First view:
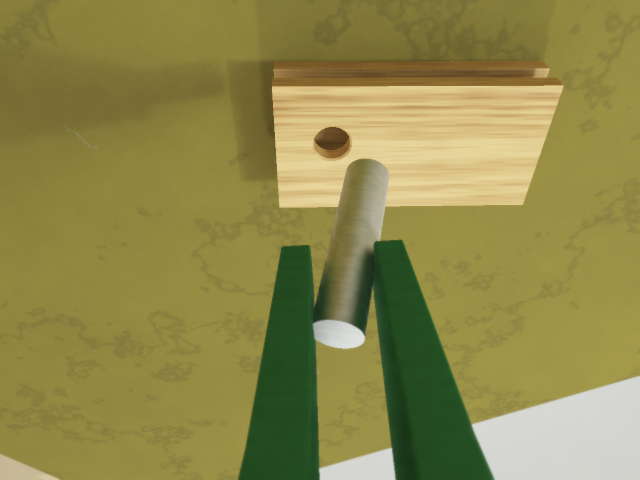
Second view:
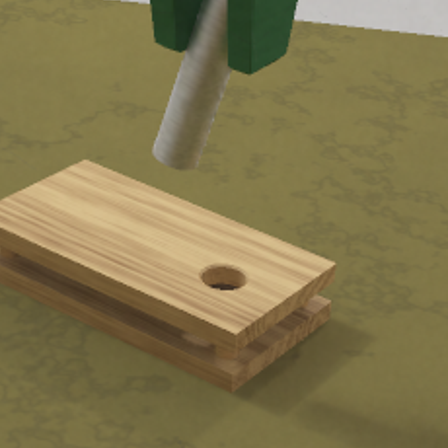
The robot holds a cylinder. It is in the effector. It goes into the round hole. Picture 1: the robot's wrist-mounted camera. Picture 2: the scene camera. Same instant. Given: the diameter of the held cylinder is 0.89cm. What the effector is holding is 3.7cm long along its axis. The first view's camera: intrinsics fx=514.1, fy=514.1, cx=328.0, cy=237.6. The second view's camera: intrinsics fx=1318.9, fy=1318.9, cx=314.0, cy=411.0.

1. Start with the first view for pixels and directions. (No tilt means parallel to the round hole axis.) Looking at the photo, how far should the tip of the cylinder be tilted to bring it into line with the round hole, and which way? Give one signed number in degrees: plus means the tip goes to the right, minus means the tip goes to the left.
-13°

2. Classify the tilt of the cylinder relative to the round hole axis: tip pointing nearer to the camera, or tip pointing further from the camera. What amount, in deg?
7° nearer

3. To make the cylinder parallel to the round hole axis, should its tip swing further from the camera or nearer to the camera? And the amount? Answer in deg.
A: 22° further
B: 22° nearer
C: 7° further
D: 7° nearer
C

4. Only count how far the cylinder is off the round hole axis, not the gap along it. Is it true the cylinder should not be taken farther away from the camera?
No

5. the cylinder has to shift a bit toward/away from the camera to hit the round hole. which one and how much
away, 10 mm

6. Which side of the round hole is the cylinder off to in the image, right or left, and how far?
Right, 7 mm

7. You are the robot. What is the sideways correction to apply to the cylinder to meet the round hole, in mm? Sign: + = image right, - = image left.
-7 mm
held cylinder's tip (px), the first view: (367, 174)
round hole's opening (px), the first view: (331, 144)
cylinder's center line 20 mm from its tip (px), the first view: (352, 252)
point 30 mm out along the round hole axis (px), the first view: (337, 219)
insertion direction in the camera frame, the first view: [-0.04, -0.67, 0.74]
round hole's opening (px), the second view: (224, 276)
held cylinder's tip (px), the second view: (175, 157)
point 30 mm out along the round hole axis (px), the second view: (233, 143)
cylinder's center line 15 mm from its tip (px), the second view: (199, 87)
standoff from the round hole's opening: 29 mm
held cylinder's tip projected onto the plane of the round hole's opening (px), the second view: (170, 286)
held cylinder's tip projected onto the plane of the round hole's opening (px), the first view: (356, 106)

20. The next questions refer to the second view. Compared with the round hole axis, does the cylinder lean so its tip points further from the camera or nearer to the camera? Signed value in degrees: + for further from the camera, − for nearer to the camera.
0

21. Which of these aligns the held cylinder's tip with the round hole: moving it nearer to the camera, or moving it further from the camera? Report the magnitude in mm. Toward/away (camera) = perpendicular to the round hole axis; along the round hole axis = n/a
5 mm further

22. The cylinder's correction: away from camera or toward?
Away from the camera.
